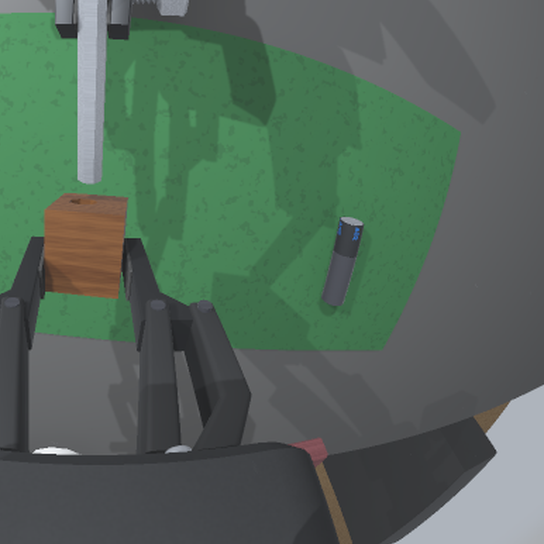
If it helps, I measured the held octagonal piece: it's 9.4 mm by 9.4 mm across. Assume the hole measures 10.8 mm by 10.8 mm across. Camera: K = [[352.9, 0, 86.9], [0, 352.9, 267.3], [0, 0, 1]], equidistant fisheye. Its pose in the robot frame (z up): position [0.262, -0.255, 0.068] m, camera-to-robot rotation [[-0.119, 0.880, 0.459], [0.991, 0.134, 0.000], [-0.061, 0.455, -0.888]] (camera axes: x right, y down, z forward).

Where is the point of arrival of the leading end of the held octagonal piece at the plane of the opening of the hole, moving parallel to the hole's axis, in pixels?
(88, 200)
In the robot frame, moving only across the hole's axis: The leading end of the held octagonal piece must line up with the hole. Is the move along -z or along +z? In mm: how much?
Hard to tell from this view: probably between 2.0 mm +z and 14.0 mm +z. A closer look or another angle would help.
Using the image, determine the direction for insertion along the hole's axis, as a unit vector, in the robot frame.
[0.99, 0.08, 0.09]
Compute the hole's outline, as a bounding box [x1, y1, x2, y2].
[69, 199, 97, 204]
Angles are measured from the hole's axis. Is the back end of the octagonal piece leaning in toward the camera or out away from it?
toward
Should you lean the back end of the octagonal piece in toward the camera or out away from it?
away
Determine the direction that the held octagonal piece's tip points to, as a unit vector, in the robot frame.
[0.96, 0.09, -0.27]
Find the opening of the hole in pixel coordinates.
(83, 201)
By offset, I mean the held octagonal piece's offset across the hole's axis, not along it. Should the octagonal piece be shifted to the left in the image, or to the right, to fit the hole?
It should be shifted to the left.
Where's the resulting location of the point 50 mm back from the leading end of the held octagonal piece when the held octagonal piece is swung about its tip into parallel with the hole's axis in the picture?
(95, 56)
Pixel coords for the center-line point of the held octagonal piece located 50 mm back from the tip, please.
(92, 54)
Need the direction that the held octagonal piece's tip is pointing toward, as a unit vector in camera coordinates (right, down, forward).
[-0.01, 0.73, 0.68]
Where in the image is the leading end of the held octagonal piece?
(89, 178)
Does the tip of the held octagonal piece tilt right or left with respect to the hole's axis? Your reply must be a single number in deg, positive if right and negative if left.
+2
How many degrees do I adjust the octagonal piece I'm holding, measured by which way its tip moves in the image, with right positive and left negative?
-2°
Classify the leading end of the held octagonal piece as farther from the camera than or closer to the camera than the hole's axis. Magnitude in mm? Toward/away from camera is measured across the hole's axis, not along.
Can't tell exactly from this view: probably between 1.0 mm closer and 12.0 mm farther. I'd look again from closer, or from another side.
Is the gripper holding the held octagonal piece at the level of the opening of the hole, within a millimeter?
No
